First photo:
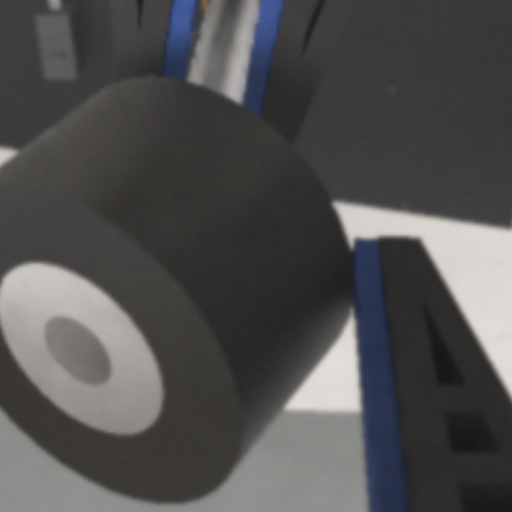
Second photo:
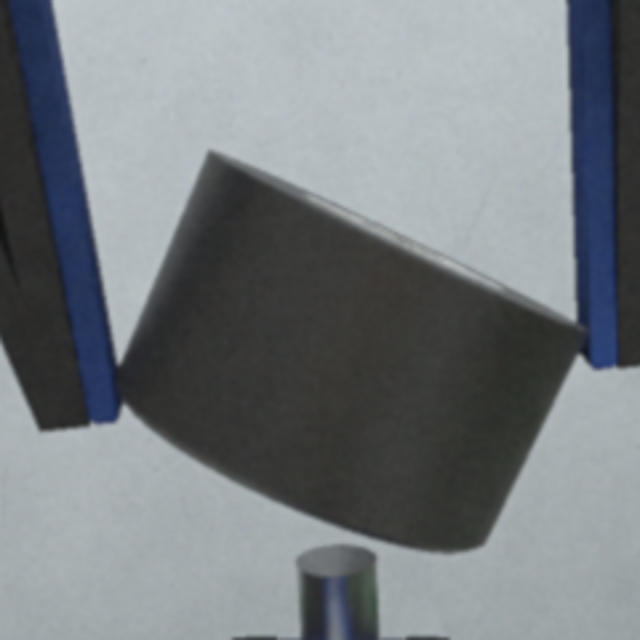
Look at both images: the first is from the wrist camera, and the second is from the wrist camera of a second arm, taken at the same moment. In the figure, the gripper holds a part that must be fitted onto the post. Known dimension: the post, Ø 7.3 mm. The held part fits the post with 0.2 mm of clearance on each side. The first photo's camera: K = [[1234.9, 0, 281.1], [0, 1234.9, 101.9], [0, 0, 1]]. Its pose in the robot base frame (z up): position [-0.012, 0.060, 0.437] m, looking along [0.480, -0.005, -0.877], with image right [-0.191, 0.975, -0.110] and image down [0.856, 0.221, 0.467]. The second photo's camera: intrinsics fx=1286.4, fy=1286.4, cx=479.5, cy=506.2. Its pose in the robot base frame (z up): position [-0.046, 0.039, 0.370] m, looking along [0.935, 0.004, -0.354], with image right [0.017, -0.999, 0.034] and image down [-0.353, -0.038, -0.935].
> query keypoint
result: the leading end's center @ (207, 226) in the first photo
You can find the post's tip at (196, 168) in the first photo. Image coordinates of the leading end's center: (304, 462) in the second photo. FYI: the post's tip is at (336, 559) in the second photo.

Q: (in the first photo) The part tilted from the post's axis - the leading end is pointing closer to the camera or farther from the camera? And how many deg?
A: closer, 10 degrees
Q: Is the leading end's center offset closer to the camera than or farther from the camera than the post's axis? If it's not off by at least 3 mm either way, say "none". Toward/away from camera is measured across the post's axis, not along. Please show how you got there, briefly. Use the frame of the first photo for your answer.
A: The first photo: leading end at (207, 226), post at (196, 168)
The second photo: leading end at (304, 462), post at (336, 559)
Let g be the gap along the axis, d the offset away from the first photo's camera, and s the offset to the right in the first photo
s ≈ 2.5 mm
In the first photo it looks 5.4 mm out along the axis: 0.54 g + 0.84 d - 0.01 s = 5.4
In the second photo it looks 8.6 mm out along the axis: 0.92 g + 0.38 d + 0.06 s = 8.6
Solving: g = 8.9 mm, d = 0.8 mm
=> none
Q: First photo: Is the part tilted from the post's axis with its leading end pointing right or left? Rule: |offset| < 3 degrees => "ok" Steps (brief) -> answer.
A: Leading end at (207, 226)
20 mm back along its center line: (84, 344)
If it were straight, that would be at (180, 354)
The difference has a component of 97.0 px left
At about 11.26 px/mm, that's 97.0 / 11.26 = 8.6 mm
Its tail end leans asin(8.6 / 20) = 25° that way, so its leading end points right
=> right
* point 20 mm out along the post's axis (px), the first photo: (169, 280)
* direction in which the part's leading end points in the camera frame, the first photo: [0.51, -0.46, 0.73]
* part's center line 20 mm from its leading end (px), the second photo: (398, 252)
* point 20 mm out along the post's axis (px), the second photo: (324, 340)
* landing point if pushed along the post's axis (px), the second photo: (309, 556)
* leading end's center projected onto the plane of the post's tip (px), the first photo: (217, 179)
